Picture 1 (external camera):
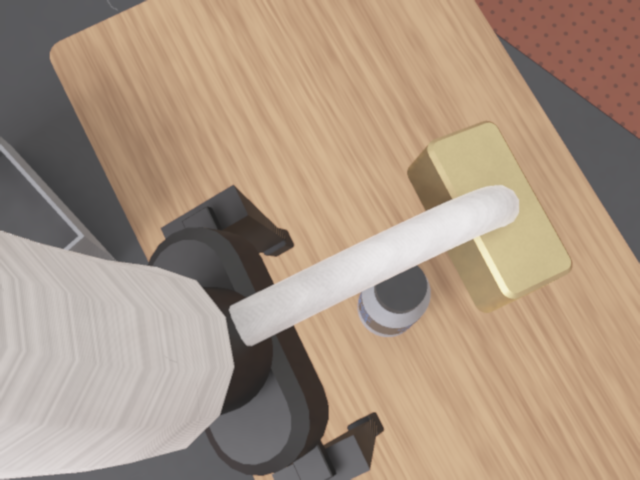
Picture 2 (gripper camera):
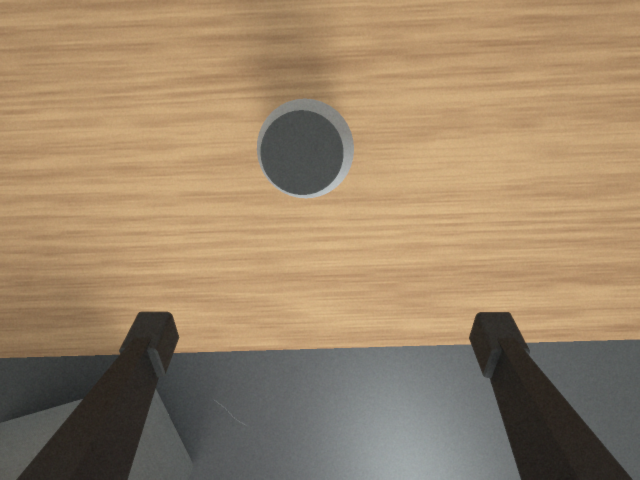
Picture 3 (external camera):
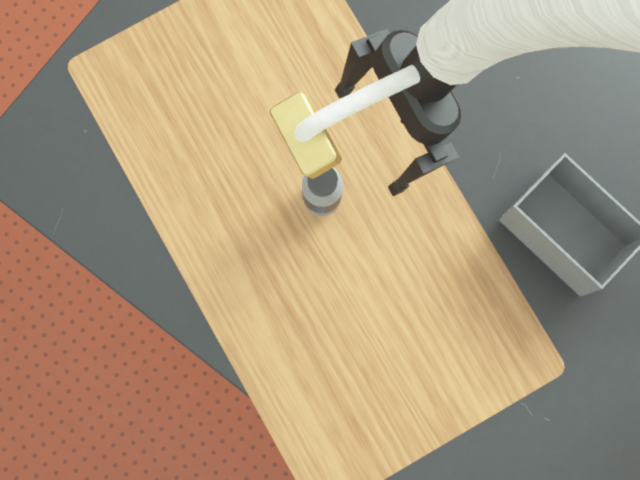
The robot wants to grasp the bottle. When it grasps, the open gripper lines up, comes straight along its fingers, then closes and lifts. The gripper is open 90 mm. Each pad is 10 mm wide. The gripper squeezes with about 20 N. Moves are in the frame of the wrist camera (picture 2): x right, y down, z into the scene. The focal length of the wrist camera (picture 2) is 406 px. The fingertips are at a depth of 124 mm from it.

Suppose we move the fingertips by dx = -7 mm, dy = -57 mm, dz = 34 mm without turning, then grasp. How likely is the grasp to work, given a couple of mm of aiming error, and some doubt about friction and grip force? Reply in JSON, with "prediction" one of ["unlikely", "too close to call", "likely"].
{"prediction": "likely"}

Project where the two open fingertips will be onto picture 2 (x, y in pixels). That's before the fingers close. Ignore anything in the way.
(189, 161) and (421, 160)

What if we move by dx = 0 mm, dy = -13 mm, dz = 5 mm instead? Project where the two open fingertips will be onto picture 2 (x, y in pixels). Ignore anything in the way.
(182, 281) and (465, 281)

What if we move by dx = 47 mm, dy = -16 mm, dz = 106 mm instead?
(326, 257) and (485, 257)

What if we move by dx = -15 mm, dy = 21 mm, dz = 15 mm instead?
(148, 378) and (411, 379)

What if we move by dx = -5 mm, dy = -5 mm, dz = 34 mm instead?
(195, 293) and (426, 294)

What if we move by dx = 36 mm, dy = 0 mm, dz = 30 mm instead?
(300, 307) and (537, 308)

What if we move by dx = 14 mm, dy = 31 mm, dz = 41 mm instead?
(246, 381) and (468, 382)
